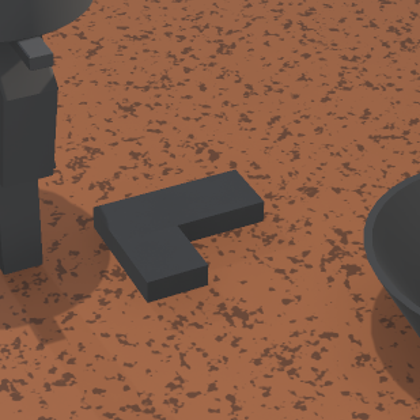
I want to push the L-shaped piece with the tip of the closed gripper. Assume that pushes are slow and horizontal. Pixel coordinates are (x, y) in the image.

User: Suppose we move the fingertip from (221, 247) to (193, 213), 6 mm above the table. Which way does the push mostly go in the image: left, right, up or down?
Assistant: up

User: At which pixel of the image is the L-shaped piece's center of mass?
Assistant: (174, 228)

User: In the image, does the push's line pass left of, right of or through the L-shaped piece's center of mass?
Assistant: Right of it

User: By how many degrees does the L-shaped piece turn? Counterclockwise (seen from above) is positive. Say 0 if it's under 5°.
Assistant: 16
